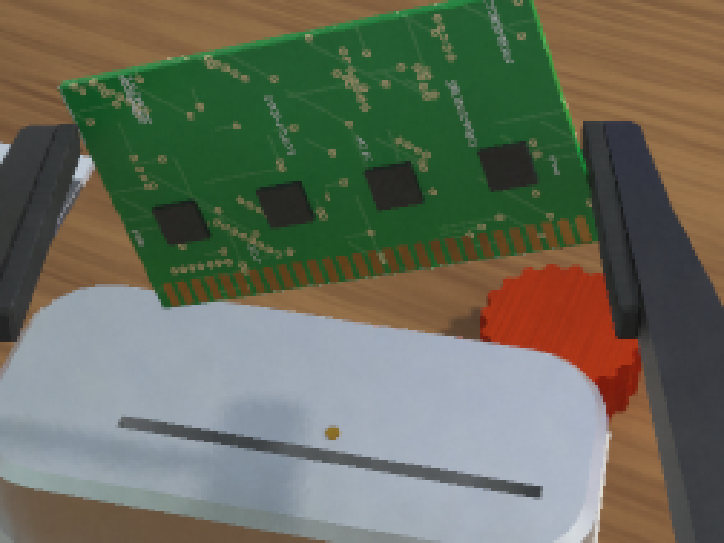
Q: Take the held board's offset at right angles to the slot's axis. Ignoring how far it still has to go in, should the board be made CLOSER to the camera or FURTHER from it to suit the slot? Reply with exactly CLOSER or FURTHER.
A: CLOSER
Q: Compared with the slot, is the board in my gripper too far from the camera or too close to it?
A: It's too far from the camera.
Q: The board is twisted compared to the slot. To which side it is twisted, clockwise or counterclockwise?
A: Counterclockwise
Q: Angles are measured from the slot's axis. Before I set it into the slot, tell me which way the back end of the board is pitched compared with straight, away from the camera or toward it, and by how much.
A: Away from the camera by 12°
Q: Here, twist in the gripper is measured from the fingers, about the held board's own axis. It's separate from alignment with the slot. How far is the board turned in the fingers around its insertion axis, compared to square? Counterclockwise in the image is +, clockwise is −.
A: -11°
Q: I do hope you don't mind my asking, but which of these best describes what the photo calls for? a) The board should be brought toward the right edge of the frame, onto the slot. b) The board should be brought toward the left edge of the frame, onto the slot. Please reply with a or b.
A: b
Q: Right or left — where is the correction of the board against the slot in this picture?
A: Left
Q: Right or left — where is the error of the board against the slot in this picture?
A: Right
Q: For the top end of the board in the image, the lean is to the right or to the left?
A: left
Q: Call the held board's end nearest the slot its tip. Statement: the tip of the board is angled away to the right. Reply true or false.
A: true
